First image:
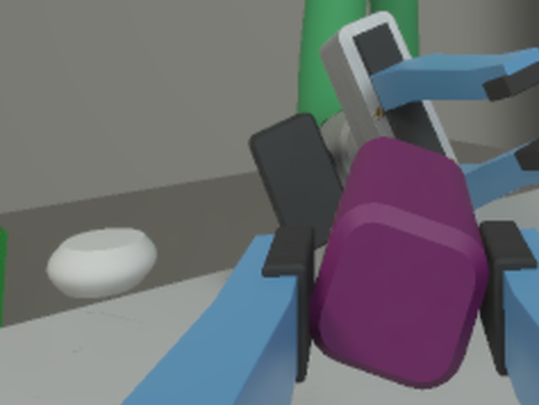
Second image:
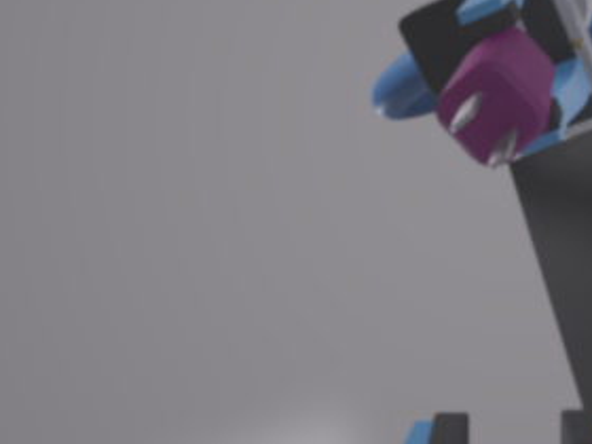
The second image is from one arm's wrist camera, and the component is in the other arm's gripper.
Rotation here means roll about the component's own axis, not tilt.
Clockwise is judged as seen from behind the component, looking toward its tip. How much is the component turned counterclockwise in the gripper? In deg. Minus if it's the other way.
-19
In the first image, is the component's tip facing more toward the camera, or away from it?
Away
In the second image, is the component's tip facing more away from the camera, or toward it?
Toward
